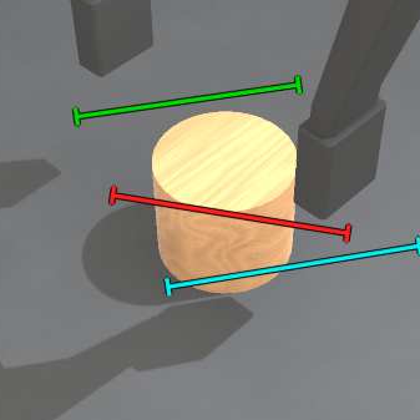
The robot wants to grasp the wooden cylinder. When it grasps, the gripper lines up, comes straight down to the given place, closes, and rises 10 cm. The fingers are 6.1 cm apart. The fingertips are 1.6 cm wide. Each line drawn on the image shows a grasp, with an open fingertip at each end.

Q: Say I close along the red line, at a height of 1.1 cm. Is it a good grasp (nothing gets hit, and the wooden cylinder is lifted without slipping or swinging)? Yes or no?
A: Yes
